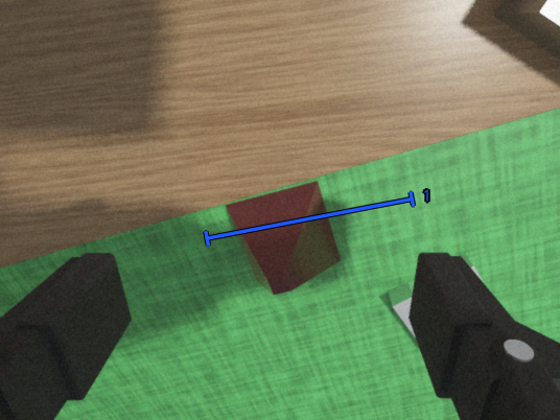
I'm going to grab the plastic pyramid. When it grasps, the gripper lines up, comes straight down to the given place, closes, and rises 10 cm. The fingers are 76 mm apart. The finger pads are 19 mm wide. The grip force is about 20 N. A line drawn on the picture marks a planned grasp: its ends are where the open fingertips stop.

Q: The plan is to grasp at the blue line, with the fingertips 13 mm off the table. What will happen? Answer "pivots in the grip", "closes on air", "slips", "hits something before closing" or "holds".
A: holds
